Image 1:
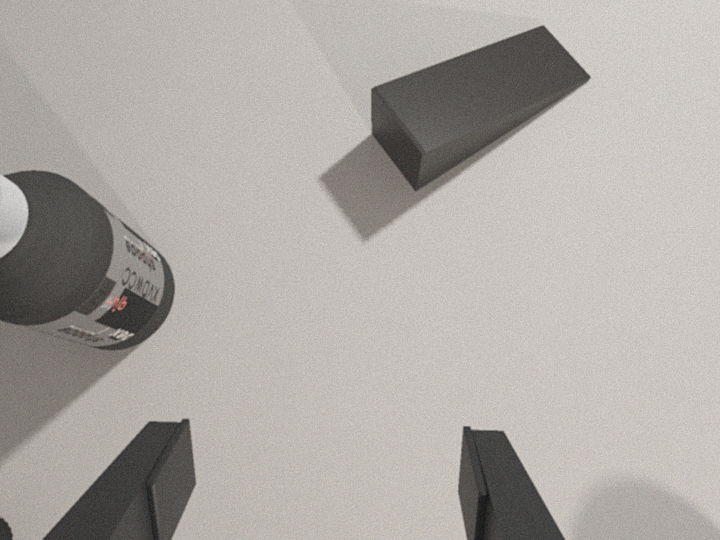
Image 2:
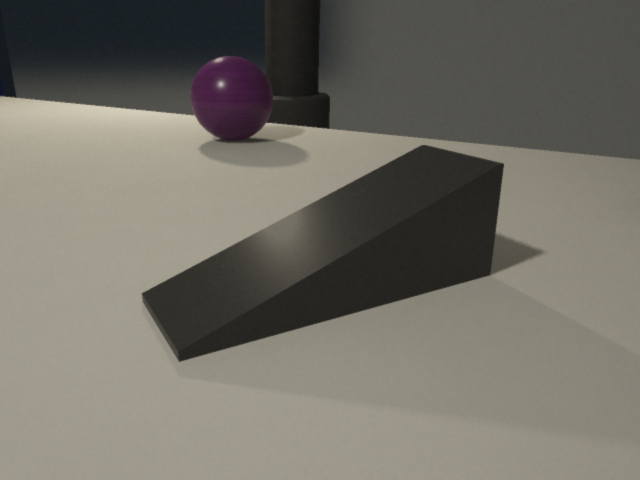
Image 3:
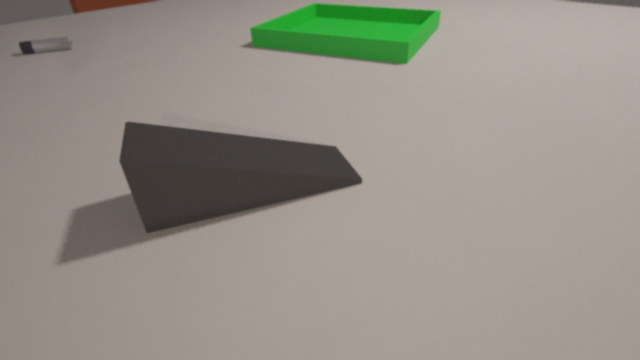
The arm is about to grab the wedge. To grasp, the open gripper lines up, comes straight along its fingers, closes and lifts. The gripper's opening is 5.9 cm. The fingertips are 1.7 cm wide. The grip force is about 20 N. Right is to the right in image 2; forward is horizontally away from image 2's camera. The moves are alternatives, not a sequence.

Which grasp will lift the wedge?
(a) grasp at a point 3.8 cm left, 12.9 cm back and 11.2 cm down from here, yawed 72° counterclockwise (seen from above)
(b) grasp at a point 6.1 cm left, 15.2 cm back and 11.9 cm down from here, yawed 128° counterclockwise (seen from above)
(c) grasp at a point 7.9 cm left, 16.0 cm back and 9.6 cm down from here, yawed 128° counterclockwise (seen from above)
(b)

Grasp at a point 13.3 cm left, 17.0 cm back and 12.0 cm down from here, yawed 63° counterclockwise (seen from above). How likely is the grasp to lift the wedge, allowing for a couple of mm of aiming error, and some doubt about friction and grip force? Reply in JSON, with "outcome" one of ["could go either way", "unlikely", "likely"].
{"outcome": "unlikely"}

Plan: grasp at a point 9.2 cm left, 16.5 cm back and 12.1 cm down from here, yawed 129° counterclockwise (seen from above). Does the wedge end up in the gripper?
Yes.

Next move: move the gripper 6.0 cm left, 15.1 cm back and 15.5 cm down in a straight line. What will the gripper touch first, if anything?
The table

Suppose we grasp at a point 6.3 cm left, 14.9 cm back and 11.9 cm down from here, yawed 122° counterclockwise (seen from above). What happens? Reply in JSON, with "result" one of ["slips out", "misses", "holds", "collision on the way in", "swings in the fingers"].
{"result": "holds"}

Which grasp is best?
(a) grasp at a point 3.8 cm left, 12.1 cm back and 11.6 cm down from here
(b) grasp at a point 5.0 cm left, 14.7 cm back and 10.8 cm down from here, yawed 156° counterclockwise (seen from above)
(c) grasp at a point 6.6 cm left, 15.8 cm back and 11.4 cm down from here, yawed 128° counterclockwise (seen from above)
(c)

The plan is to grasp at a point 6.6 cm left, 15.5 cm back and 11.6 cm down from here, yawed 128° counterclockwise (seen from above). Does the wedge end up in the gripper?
Yes.

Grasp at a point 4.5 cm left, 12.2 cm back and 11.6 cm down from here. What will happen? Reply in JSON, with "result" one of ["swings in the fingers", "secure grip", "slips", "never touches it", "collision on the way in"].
{"result": "slips"}

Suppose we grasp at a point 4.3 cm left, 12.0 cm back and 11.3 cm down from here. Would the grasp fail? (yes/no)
yes

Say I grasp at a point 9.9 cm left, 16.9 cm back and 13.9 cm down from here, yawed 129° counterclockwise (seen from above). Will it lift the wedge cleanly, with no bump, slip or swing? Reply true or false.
false

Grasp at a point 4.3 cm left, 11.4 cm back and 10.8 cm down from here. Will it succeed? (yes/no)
no
